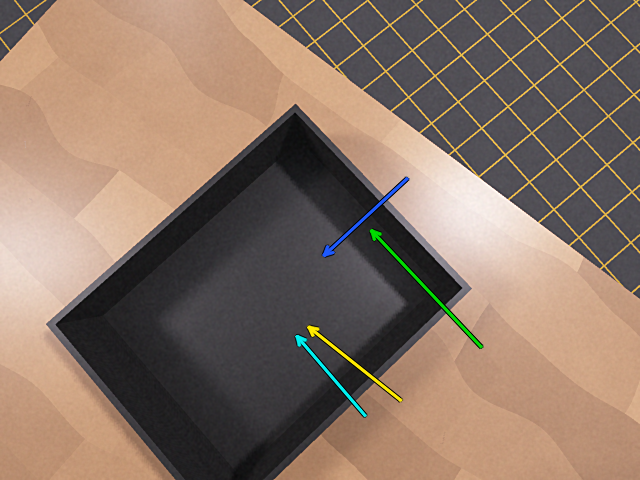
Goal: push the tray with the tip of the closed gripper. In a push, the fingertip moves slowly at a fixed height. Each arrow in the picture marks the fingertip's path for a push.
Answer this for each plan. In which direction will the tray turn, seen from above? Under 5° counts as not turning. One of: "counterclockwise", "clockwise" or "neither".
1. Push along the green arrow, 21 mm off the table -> counterclockwise
